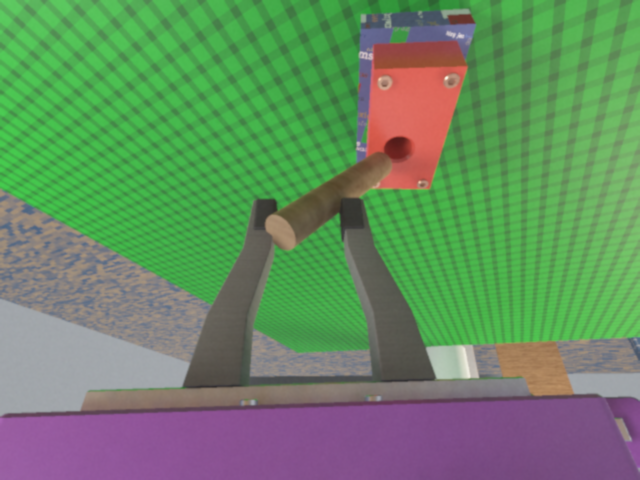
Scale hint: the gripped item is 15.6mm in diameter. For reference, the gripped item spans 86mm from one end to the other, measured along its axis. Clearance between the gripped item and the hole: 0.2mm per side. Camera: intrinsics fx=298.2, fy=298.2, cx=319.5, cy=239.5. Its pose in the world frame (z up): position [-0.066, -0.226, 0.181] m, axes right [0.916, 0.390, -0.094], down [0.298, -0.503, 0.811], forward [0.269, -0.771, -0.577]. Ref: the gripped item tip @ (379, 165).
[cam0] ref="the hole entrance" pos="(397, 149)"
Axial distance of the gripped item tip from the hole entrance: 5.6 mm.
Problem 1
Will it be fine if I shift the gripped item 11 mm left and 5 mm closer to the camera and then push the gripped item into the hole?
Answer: Not yet. That move goes the wrong way. Swing the gripped item's tail end 26° right and 24° farther from the camera, pivoting on its tip. Shift the gripped item 11 mm right and 5 mm closer to the camera. Then guide it straight in.
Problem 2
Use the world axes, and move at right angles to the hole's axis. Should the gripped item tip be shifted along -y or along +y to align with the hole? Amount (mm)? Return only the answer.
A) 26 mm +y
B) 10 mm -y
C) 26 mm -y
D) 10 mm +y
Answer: D
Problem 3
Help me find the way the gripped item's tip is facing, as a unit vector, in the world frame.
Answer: [0.57, -0.05, -0.82]
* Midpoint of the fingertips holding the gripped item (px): (308, 206)
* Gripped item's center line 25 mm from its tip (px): (358, 179)
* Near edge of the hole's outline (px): (397, 138)
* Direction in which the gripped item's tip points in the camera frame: [0.58, -0.47, 0.66]
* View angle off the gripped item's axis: 31°
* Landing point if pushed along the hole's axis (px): (379, 158)
